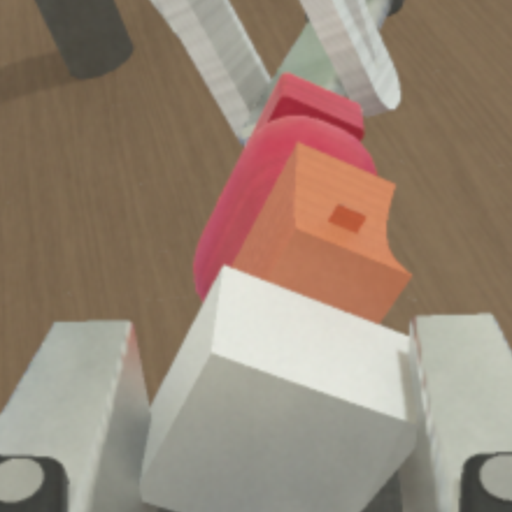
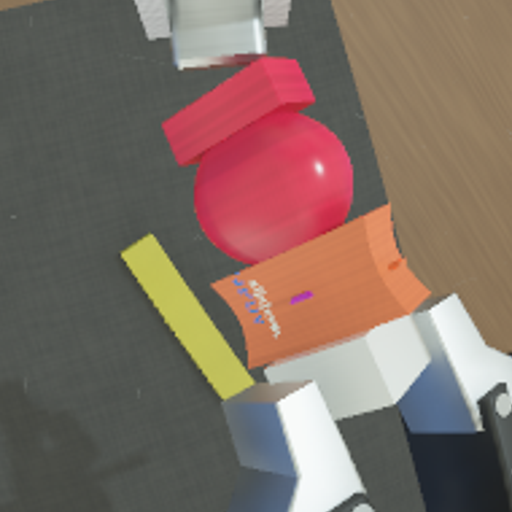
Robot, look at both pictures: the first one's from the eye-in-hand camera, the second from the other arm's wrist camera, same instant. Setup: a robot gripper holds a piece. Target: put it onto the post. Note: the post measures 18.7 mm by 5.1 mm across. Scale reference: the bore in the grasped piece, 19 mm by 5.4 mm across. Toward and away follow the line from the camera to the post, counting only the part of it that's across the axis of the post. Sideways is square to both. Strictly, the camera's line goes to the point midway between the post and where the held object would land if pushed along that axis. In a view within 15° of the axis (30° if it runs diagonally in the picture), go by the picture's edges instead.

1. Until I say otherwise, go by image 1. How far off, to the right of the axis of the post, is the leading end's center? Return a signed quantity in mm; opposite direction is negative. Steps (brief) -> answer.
Leading end at (286, 158), post at (283, 132)
Gap along the axis ≈ 4.7 mm
Pushed straight on, it lands at (294, 142)
Its miss has a component of 13.6 px right
Scale that way ≈ 6.14 px/mm
Offset = 13.6 / 6.14 = 2.2 mm
So: 2.2
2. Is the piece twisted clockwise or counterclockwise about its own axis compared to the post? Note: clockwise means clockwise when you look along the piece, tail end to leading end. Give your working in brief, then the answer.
Across its leading end, its midline runs from (247, 141) to (324, 174)
Matched to the post, that would run from (265, 124) to (305, 190)
So it's rolled about 37° counterclockwise
So: Counterclockwise
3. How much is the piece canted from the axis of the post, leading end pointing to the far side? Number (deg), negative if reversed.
15
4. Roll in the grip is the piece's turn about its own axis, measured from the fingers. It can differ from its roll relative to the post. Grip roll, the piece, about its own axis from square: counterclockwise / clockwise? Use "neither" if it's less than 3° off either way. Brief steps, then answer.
Across its leading end, its midline runs from (247, 141) to (324, 174)
Square in the fingers, that would run from (243, 159) to (328, 157)
So it's rolled about 27° clockwise
So: Clockwise
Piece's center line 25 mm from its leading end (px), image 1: (282, 243)
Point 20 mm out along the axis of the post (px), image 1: (243, 207)
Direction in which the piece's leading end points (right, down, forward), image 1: [0.02, -0.58, 0.81]
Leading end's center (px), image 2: (227, 91)
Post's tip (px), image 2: (220, 66)
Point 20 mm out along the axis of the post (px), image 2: (230, 167)
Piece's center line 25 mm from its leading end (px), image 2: (280, 208)
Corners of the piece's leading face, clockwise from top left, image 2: (159, 124), (261, 56), (297, 58), (199, 120)
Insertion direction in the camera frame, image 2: [-0.10, -0.97, 0.23]
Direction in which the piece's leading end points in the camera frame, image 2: [-0.41, -0.89, 0.21]
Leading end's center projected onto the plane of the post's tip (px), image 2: (225, 69)
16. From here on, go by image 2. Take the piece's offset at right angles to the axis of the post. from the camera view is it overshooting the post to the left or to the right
to the right
